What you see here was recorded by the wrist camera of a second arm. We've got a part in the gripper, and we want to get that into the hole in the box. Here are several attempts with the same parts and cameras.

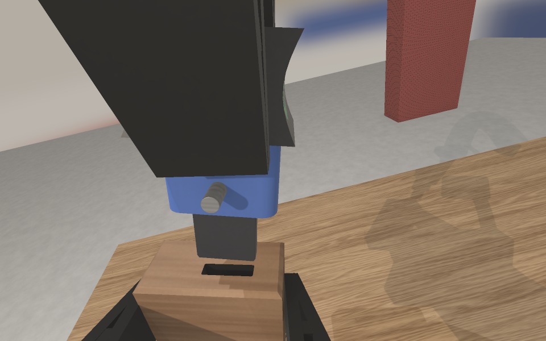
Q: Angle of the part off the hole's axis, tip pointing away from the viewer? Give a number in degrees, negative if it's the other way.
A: -4
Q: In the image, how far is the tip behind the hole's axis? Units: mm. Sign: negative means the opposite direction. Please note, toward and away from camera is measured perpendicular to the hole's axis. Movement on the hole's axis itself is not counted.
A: -5
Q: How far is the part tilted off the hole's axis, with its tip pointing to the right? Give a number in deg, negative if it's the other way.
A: -6
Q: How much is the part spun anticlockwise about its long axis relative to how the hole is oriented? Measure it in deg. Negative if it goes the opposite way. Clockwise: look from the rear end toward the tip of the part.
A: 0

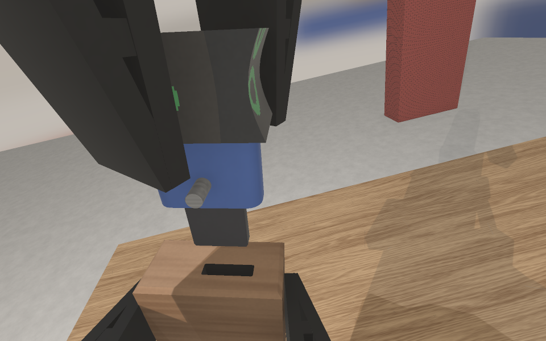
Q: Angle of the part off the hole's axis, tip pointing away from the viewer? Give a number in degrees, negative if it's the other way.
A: 0
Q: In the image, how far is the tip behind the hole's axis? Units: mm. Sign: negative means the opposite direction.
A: 0
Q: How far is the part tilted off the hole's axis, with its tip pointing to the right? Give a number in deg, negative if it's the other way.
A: 0
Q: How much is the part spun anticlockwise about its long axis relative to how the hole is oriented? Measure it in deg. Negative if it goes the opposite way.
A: 0

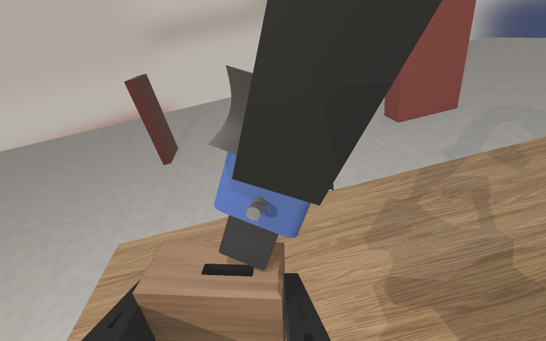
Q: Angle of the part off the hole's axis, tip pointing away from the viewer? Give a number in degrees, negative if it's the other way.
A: -4
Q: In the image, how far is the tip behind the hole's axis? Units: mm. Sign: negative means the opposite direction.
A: 1
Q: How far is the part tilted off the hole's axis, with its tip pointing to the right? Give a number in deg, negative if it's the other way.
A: -21
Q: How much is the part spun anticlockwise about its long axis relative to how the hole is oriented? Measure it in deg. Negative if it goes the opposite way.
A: -9

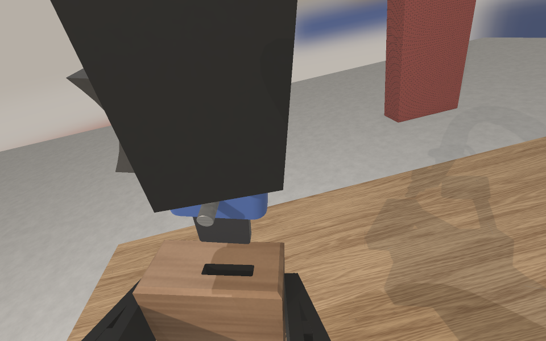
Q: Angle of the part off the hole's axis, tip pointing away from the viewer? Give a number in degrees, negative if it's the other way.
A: 11
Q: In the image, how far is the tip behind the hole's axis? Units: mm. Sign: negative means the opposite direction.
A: 4
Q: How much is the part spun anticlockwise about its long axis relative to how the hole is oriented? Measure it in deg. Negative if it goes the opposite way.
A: 1

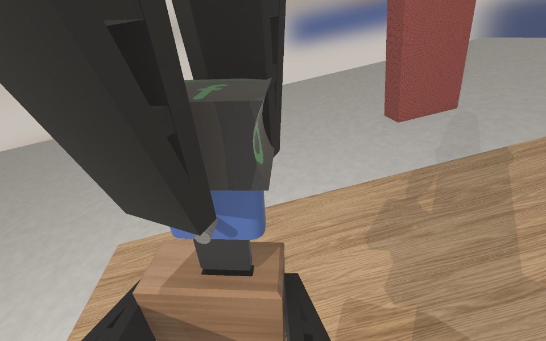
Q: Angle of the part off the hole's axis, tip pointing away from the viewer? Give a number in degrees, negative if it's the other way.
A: 0
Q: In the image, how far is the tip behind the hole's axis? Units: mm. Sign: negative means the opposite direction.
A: 0
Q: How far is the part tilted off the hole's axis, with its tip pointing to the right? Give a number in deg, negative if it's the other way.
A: 0
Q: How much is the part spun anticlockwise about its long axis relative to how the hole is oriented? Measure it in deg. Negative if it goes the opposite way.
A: 0

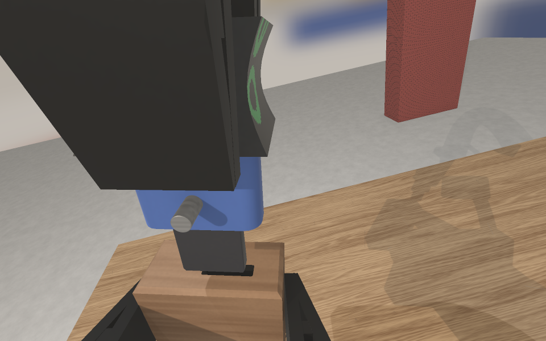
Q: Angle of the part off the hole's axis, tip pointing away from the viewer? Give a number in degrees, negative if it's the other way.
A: -2
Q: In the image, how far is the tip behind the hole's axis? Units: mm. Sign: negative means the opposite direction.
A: -8
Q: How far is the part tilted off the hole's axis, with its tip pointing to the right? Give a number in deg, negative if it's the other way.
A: -1
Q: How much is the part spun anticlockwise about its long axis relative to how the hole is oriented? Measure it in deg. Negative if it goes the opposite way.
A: 0

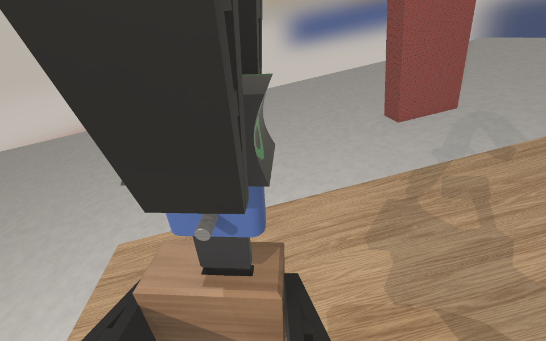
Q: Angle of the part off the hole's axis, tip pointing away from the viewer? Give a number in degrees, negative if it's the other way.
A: 0
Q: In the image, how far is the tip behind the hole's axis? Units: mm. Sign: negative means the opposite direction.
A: 0
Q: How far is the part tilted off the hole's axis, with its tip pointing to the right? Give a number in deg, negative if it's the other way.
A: 0
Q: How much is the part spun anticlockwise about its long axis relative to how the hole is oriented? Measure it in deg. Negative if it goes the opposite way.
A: 0

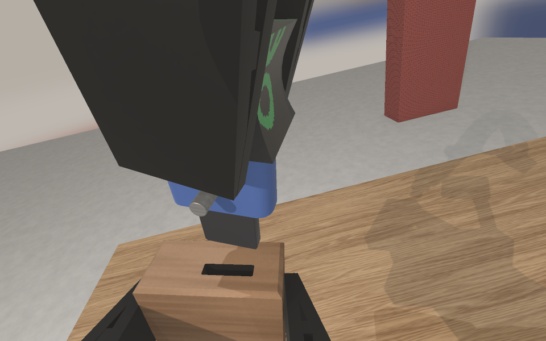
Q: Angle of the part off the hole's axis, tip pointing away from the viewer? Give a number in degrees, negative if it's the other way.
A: 6
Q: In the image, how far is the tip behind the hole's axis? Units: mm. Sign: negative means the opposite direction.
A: -1
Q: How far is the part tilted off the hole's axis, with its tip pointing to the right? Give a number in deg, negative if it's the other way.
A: 1
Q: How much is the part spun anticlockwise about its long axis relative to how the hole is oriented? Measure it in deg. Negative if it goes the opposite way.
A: -11
